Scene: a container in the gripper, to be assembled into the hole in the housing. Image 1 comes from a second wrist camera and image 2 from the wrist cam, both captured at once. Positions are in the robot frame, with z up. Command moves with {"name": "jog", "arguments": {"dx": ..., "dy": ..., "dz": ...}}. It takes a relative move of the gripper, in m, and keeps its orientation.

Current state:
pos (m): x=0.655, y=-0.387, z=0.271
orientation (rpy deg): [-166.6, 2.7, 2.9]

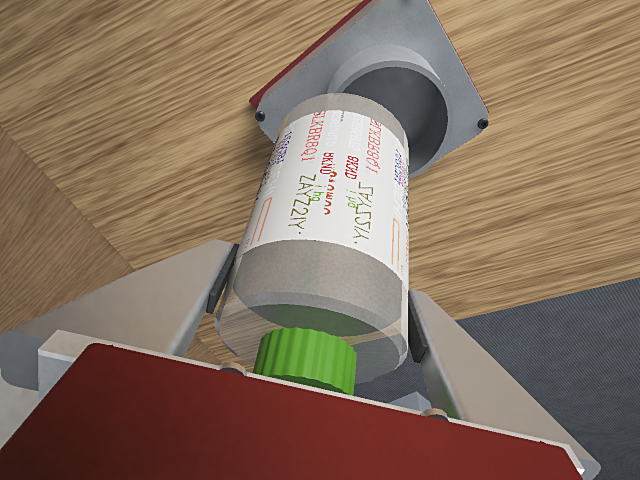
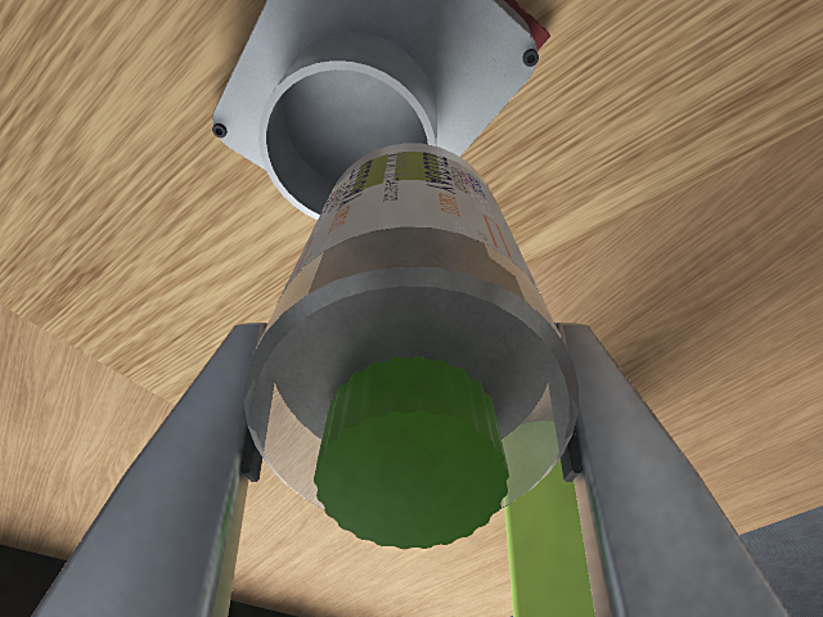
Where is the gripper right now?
x=0.655, y=-0.387, z=0.271

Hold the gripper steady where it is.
{"name": "jog", "arguments": {"dx": 0.000, "dy": 0.000, "dz": 0.000}}

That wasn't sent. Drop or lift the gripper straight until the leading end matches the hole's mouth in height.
{"name": "jog", "arguments": {"dx": 0.000, "dy": 0.000, "dz": -0.045}}
